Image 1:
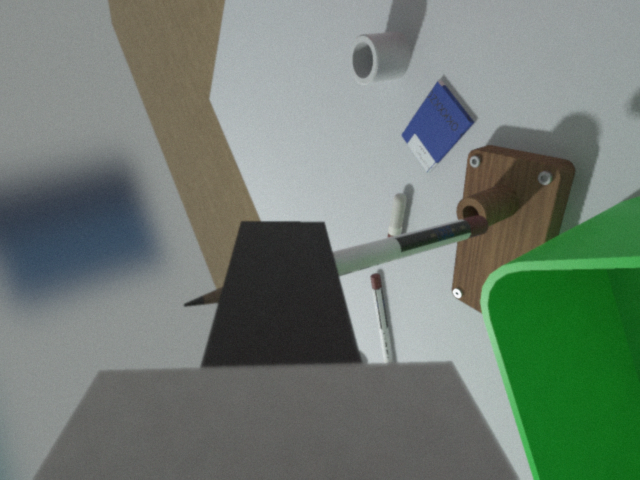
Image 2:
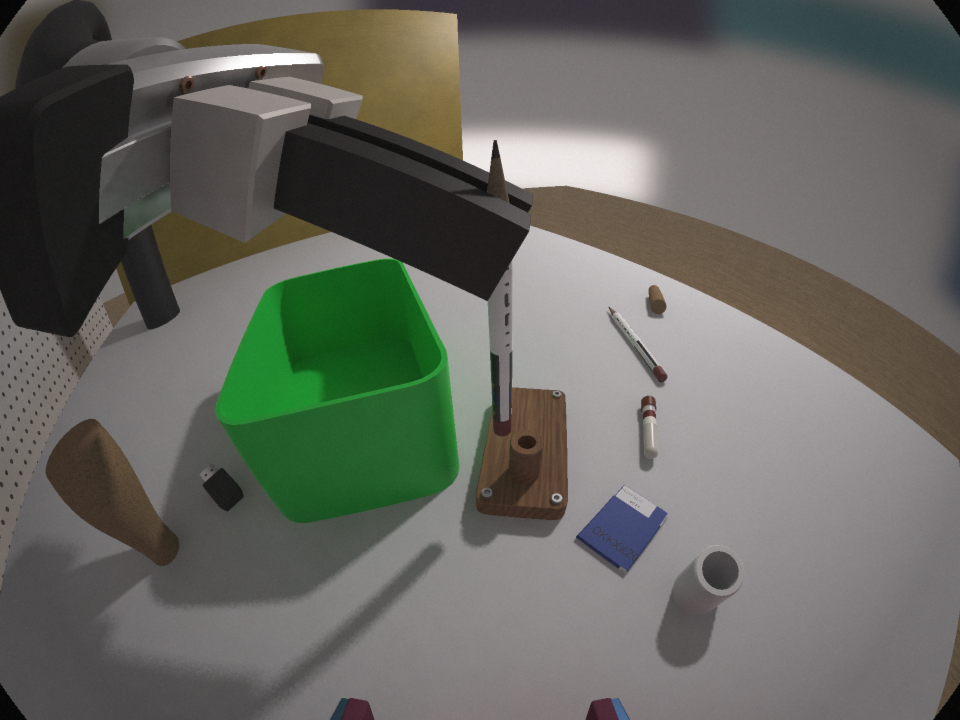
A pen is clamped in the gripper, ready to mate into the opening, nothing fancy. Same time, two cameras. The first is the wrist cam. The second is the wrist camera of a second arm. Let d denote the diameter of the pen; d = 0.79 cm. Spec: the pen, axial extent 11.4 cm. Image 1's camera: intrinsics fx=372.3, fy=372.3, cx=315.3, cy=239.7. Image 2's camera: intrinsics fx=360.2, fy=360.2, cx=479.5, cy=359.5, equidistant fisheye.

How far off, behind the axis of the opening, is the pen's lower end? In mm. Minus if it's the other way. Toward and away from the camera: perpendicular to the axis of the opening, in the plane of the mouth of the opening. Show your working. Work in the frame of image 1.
Image 1: leading end at (480, 224), opening at (470, 214)
Image 2: leading end at (502, 430), opening at (527, 441)
Let g be the gap along the axis, d the offset away from image 1's camera, and s the offset downward in image 1
s ≈ 5.4 mm
In image 1 it looks -1.9 mm out along the axis: 0.66 g + 0.75 d - 0.02 s = -1.9
In image 2 it looks -11.1 mm across the axis (right is positive): 0.77 d - 0.63 s = -11.1
Solving: g = 8.6 mm, d = -10.0 mm
Answer: -10.0
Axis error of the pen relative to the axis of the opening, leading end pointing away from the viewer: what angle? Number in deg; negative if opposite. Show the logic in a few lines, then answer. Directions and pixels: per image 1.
Leading end at (480, 224)
50 mm back along its center line: (385, 250)
If it were straight, that would be at (383, 267)
The difference has a component of 7.0 px toward the viewer
At about 1.74 px/mm, that's 7.0 / 1.74 = 4.0 mm
Its back end leans asin(4.0 / 50) = 5° that way, so its leading end points away from the viewer
Answer: 5
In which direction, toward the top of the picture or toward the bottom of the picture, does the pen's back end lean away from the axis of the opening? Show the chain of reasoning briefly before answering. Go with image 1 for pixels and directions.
Leading end at (480, 224)
50 mm back along its center line: (385, 250)
If it were straight, that would be at (383, 267)
The difference has a component of 15.0 px toward the top of the picture
At about 3.04 px/mm, that's 15.0 / 3.04 = 4.9 mm
Its back end leans asin(4.9 / 50) = 6° that way, so its leading end points toward the bottom of the picture
Answer: up
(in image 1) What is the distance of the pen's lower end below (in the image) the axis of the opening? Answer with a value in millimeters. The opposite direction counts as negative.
5.4
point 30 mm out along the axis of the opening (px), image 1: (420, 235)
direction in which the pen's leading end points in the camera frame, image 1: [0.85, -0.19, 0.50]
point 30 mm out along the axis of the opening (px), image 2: (531, 391)
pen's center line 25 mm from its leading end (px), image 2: (501, 391)
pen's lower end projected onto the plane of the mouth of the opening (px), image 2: (502, 443)
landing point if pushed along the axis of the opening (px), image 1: (494, 218)
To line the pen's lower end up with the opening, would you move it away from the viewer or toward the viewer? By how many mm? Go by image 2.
1.6 mm away
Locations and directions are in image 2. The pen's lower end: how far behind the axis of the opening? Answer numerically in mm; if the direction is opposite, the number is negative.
-1.6
